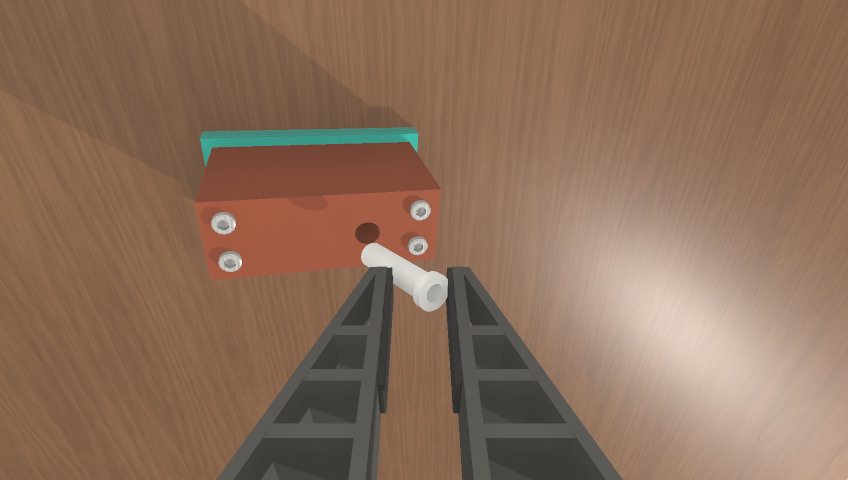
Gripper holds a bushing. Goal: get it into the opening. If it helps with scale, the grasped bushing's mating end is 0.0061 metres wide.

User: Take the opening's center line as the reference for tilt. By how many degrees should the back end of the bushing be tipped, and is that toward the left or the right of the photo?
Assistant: 24°, toward the left.
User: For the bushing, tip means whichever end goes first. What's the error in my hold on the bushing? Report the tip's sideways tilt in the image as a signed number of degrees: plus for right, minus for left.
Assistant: -24°
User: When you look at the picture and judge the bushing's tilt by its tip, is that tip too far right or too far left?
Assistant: The tip is too far left.
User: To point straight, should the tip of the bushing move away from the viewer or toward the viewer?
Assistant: toward
